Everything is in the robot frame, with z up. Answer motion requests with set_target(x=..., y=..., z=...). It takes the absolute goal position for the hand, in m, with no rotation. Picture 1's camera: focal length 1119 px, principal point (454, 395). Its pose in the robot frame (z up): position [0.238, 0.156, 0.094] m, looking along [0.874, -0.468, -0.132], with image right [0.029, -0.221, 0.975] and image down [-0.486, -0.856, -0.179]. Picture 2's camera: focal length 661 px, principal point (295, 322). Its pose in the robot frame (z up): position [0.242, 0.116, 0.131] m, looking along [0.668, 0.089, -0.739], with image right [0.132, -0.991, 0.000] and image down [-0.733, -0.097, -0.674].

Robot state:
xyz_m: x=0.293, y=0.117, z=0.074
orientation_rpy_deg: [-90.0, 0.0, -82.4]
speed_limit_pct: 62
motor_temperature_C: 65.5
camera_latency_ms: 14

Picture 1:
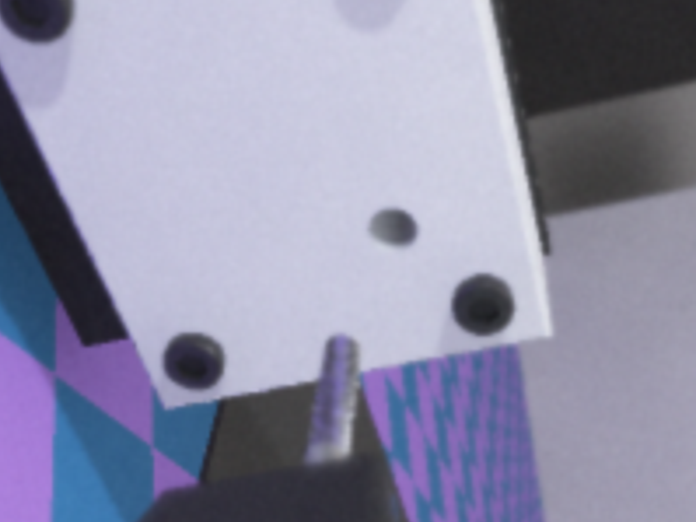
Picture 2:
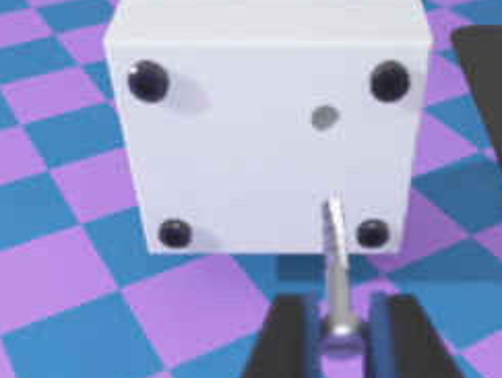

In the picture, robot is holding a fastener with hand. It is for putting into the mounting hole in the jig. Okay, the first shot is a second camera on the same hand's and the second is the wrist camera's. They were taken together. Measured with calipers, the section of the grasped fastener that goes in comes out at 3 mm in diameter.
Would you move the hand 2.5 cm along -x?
set_target(x=0.268, y=0.117, z=0.074)

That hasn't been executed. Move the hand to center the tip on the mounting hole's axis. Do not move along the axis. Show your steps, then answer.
Now at x=0.293, y=0.117, z=0.074
Move by x=0.000, y=0.000, z=0.003
x: 0.293 + 0.000 = 0.293
y: 0.117 + 0.000 = 0.117
z: 0.074 + 0.003 = 0.077
Final answer: set_target(x=0.293, y=0.117, z=0.077)
